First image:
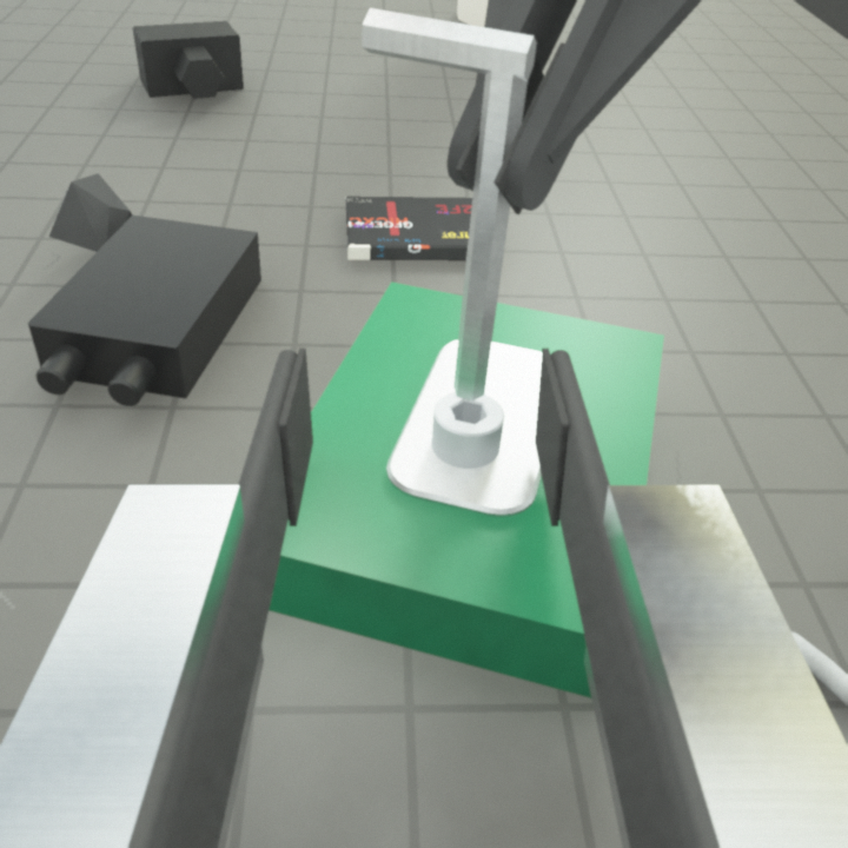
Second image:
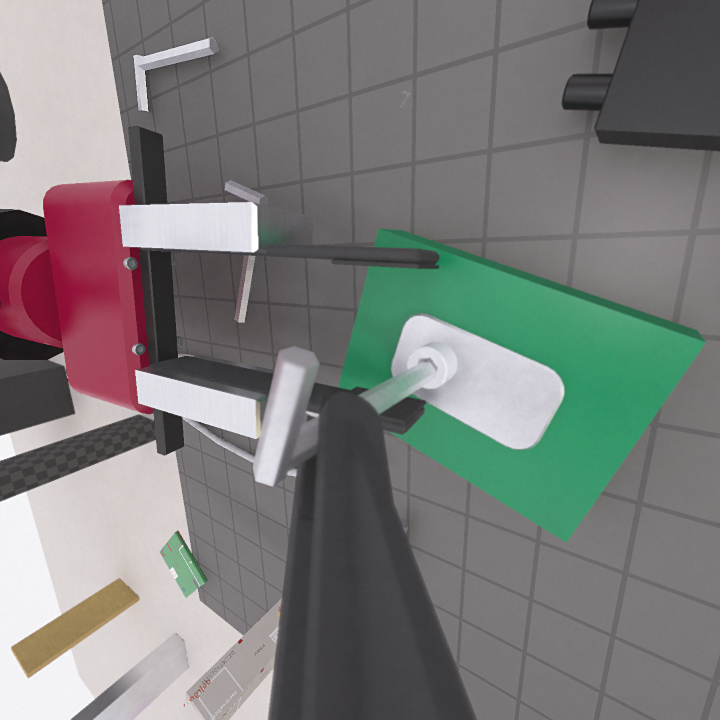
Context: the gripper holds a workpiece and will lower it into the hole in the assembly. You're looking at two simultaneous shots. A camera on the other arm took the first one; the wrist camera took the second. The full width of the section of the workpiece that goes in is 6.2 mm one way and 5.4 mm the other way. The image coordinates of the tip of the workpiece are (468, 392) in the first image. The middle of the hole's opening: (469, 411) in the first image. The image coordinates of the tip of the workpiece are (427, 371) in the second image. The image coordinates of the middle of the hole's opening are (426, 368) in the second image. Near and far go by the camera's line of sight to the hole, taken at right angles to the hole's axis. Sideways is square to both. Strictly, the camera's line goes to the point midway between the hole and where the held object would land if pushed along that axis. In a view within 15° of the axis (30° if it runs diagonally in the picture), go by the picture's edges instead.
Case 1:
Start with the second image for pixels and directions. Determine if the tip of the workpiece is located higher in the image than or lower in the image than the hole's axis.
Lower

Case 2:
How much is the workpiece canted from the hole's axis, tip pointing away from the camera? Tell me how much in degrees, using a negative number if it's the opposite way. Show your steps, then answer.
If it were straight, the workpiece would be seen about 30° from end-on
It's seen about 30° from end-on
Its tail end leans 30 - 30 = 0°
So: 0

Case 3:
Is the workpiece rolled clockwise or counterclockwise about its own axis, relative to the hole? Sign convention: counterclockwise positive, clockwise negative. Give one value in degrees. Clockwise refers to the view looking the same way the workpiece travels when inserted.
-4

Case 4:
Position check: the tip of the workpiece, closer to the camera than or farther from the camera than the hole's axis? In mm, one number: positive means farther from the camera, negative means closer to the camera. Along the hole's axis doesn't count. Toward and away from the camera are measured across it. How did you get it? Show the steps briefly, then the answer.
The second image: tip at (427, 371), hole at (426, 368)
The first image: tip at (468, 392), hole at (469, 411)
Let g be the gap along the axis, d the offset away from the second image's camera, and s the offset downward in the second image
s ≈ 0.9 mm
In the second image it looks 0.1 mm out along the axis: 0.49 g + 0.87 d - 0.01 s = 0.1
In the first image it looks 3.5 mm out along the axis: 0.78 g - 0.45 d + 0.44 s = 3.5
Solving: g = 3.1 mm, d = -1.6 mm
So: -1.6
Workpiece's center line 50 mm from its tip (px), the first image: (500, 129)
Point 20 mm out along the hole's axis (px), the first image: (479, 321)
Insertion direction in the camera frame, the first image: [-0.05, 0.76, 0.64]
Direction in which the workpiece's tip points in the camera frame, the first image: [-0.06, 0.76, 0.65]
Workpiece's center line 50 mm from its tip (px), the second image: (314, 436)
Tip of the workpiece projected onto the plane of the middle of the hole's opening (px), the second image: (431, 368)
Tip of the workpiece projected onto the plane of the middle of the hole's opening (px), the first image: (467, 405)

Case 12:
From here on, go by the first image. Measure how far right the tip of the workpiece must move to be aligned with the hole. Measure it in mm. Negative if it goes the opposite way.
0.5

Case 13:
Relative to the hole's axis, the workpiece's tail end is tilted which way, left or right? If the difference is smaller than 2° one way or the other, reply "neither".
neither

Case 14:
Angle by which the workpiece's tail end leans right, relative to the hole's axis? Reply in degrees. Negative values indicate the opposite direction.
0
